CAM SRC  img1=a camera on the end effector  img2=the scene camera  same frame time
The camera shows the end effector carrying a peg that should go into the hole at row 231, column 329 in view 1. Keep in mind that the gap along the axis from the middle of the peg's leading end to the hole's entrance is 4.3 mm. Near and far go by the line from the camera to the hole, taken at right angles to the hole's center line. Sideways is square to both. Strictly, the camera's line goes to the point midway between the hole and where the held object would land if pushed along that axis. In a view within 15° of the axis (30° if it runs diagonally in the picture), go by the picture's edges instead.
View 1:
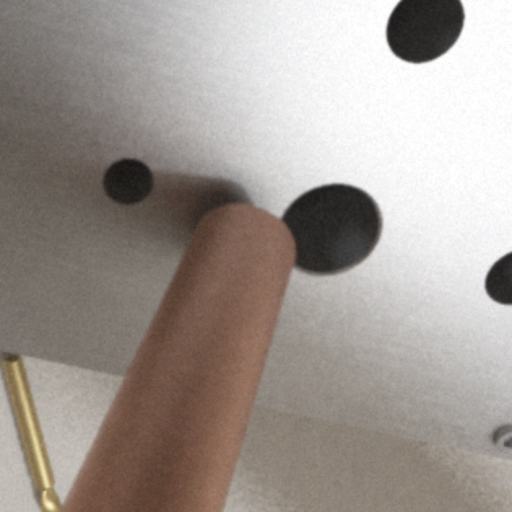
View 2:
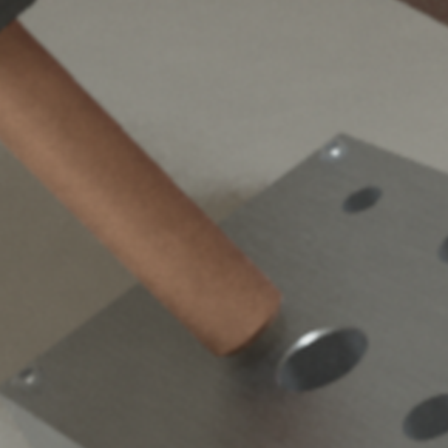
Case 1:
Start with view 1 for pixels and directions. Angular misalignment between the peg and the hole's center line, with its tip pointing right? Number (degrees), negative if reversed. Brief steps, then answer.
Tip at (245, 242)
50 mm back along its center line: (158, 471)
If it were straight, that would be at (321, 464)
The difference has a component of 153.9 px left
At about 8.9 px/mm, that's 153.9 / 8.9 = 17.3 mm
Its back end leans asin(17.3 / 50) = 20° that way, so its tip points right
So: +20
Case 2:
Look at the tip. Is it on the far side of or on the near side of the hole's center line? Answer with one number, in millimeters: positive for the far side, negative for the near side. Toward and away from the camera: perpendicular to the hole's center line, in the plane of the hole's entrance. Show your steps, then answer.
View 1: tip at (245, 242), hole at (329, 231)
View 2: tip at (253, 329), hole at (321, 358)
Let g be the gap along the axis, d the offset away from view 1's camera, and s the offset to the right in view 1
s ≈ -12.9 mm
In view 1 it looks -4.4 mm out along the axis: 0.53 g + 0.85 d + 0.07 s = -4.4
In view 2 it looks 10.0 mm out along the axis: 0.85 g - 0.46 d - 0.25 s = 10.0
Solving: g = 4.3 mm, d = -6.8 mm
So: -6.8
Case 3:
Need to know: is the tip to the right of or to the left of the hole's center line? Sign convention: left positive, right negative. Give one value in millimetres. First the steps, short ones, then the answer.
Tip at (245, 242), hole at (329, 231)
Gap along the axis ≈ 4.3 mm
Pushed straight in, it lands at (241, 230)
Its miss has a component of 80.3 px left
Scale that way ≈ 6.21 px/mm
Offset = 80.3 / 6.21 = 12.9 mm
So: +12.9
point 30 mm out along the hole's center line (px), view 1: (386, 335)
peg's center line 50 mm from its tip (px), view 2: (49, 121)
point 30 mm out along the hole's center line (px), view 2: (248, 222)
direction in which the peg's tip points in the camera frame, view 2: [0.61, 0.68, 0.41]
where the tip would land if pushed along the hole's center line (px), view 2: (264, 348)
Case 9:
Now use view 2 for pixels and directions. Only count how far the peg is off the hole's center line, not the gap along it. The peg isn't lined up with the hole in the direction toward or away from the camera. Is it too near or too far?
Too far
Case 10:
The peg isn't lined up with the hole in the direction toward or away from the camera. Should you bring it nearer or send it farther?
Nearer
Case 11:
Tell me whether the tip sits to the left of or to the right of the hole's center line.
left
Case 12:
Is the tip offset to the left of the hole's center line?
yes
